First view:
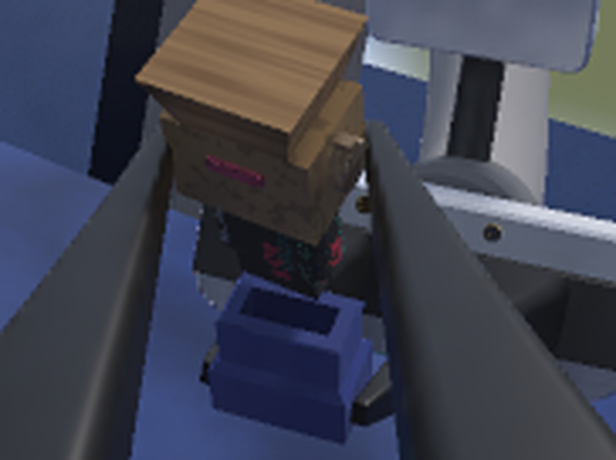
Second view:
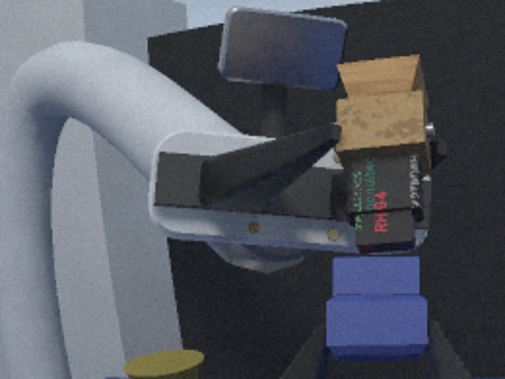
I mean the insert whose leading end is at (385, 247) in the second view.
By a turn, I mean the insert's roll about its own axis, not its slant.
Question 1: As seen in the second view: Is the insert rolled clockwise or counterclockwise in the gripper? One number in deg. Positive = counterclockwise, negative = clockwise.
+29

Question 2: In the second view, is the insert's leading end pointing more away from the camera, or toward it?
toward

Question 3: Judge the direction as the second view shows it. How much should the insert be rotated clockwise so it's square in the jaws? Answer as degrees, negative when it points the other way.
+29
